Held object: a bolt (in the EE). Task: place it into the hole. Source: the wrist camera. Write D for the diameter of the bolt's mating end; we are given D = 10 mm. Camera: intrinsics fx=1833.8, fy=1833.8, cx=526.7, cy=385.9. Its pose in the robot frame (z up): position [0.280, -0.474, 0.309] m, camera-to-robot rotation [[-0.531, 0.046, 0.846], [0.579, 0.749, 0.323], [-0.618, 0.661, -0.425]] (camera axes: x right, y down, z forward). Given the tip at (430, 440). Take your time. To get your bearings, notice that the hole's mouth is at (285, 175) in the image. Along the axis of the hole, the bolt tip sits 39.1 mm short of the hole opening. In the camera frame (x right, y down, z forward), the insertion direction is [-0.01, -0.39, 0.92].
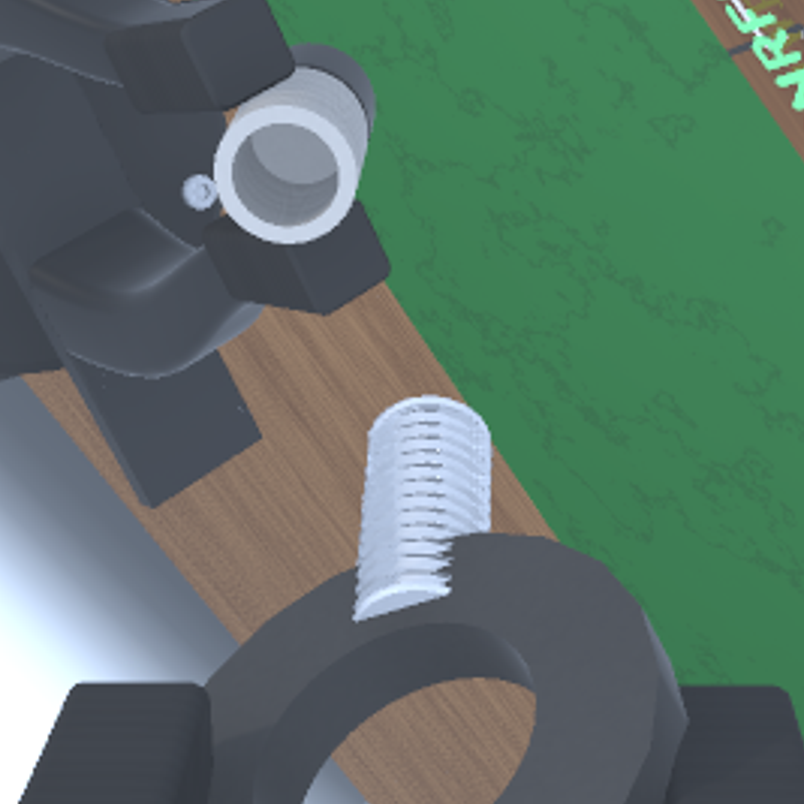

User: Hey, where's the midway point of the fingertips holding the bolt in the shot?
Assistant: (430, 745)

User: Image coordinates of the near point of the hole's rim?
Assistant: (296, 124)

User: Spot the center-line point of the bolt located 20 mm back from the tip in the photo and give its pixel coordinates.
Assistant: (419, 625)

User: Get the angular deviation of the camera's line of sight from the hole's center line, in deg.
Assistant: 18

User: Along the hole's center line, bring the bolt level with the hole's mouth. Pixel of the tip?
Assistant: (445, 276)

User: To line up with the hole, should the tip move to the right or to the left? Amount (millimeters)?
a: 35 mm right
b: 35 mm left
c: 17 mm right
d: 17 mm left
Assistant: d

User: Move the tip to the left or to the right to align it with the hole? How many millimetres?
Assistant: 17 mm left

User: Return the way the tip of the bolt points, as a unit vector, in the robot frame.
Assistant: [0.63, -0.22, -0.74]

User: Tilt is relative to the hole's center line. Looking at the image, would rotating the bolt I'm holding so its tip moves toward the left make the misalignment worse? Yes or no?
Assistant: Yes

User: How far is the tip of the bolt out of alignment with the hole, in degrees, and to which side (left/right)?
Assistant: 3 degrees, left

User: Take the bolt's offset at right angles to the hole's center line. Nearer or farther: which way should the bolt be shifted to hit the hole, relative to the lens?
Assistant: Nearer

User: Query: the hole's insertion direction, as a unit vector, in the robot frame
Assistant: [0.77, 0.00, -0.64]

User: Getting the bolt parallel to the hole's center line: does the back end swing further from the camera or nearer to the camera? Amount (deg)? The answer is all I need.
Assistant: 16 degrees nearer

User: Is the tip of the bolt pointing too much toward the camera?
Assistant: Yes

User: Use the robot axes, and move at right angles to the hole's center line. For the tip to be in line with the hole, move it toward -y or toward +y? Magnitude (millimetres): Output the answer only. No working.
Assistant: 17 mm -y

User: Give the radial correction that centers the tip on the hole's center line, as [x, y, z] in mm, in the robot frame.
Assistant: [4.1, -17.3, 4.9]
